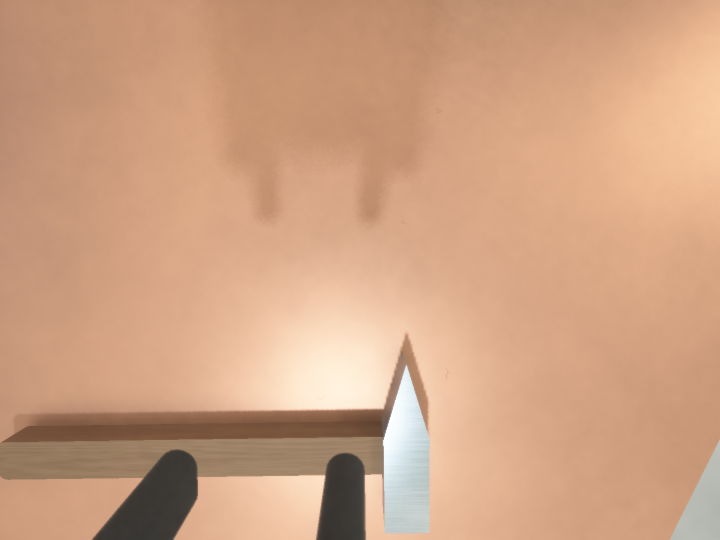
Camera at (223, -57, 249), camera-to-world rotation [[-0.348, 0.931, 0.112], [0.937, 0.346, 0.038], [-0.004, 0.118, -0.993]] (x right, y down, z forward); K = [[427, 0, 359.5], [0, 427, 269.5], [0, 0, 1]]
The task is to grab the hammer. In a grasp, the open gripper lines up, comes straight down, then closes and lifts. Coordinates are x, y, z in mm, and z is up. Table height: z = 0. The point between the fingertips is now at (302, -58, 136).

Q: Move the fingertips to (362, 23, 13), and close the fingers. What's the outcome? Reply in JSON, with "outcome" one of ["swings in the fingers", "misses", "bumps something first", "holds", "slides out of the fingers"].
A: {"outcome": "holds"}
